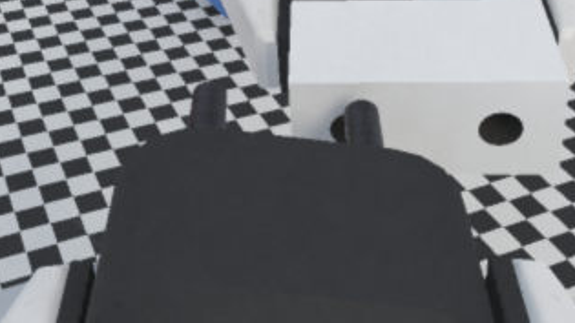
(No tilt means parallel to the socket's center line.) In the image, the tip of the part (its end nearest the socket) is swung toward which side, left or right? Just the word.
left

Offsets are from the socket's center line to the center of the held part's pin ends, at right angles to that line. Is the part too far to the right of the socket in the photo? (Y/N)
N

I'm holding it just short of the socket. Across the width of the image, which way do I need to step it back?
To the right.

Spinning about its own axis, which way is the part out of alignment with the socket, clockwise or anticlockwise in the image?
It's out clockwise.

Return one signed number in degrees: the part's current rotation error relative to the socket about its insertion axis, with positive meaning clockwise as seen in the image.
11

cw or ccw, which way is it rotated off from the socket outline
cw

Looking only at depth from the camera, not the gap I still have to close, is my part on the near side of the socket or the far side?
It's on the near side.

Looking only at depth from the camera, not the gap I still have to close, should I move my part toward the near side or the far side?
Toward the far side.

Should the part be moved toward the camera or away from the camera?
away from the camera

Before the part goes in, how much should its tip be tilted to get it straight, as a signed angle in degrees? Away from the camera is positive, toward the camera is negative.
-3°

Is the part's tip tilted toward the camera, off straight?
No.
